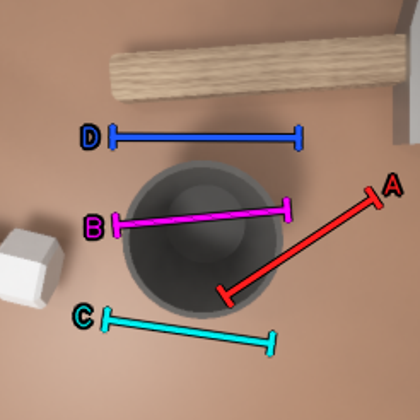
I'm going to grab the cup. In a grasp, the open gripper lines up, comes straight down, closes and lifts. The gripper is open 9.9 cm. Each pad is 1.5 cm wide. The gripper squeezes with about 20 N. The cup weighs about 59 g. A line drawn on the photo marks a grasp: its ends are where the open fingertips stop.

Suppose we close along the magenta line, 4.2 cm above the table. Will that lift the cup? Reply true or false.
true
